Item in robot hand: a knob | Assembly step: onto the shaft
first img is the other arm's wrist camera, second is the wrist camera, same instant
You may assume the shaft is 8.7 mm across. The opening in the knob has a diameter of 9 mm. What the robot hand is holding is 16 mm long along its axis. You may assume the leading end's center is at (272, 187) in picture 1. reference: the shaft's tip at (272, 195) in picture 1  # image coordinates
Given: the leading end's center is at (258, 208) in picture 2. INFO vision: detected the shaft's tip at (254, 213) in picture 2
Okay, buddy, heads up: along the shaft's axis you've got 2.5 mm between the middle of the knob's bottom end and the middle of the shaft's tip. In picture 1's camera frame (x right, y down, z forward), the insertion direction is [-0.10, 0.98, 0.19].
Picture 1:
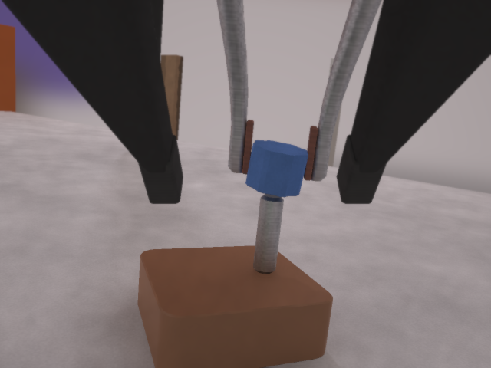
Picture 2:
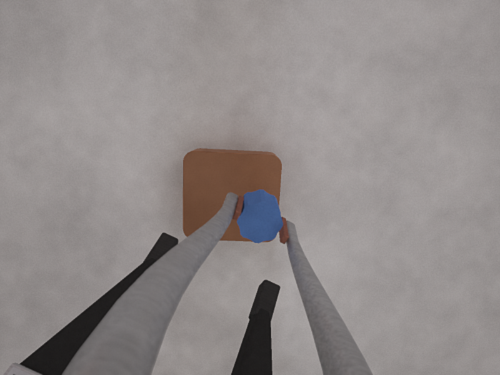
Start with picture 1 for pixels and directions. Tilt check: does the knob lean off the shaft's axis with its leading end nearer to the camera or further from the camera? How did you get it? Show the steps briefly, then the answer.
If it were straight, the knob would be seen about 80° from end-on
It's seen about 73° from end-on
Its tail end leans 80 - 73 = 7° nearer to the camera, so its leading end points further from the camera
=> further
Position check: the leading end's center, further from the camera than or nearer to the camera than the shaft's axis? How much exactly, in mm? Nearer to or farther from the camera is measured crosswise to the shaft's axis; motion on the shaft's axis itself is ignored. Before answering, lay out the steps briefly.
Picture 1: leading end at (272, 187), shaft at (272, 195)
Picture 2: leading end at (258, 208), shaft at (254, 213)
Let g be the gap along the axis, d the offset away from picture 1's camera, and s the offset to the right in picture 1
s ≈ -0.3 mm
In picture 1 it looks 3.2 mm out along the axis: 0.98 g + 0.2 d = 3.2
In picture 2 it looks -2.4 mm out along the axis: 0.3 g - 0.8 d + 0.53 s = -2.4
Solving: g = 2.5 mm, d = 3.7 mm
=> further, 3.7 mm
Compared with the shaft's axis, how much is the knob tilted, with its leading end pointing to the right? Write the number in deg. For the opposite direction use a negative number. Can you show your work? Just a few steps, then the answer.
Leading end at (272, 187)
10 mm back along its center line: (277, 161)
If it were straight, that would be at (275, 160)
The difference has a component of 2.5 px to the right
At about 2.71 px/mm, that's 2.5 / 2.71 = 0.9 mm
Its tail end leans asin(0.9 / 10) = 5° that way, so its leading end points to the left
=> -5
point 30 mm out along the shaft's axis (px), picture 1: (281, 113)
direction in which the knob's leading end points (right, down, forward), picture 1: [-0.18, 0.94, 0.30]
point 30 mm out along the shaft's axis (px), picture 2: (256, 235)
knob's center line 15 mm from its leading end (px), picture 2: (260, 222)
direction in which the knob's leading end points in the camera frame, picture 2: [-0.05, -0.34, 0.94]
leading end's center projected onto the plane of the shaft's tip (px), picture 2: (258, 207)
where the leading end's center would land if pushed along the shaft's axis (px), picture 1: (271, 193)
